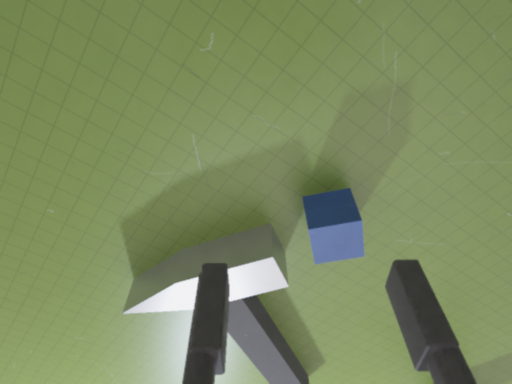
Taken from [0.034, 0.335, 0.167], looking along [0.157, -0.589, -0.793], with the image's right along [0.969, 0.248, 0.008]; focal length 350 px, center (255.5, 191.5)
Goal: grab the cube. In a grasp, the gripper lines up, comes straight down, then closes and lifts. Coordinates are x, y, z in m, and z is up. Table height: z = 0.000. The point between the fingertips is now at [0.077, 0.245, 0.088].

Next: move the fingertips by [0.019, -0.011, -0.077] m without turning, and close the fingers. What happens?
The fingers miss it, and close on air.

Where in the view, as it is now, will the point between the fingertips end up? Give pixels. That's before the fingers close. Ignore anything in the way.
[315, 182]

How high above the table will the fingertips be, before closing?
0.011 m

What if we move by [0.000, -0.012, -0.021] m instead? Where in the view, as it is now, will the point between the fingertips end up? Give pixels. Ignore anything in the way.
[292, 254]

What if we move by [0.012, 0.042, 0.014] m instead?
[415, 224]

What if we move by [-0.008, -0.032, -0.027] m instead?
[261, 268]

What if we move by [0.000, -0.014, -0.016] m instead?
[291, 265]

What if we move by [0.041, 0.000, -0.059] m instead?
[371, 194]

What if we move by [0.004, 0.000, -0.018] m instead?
[312, 239]

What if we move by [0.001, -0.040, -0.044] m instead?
[274, 256]
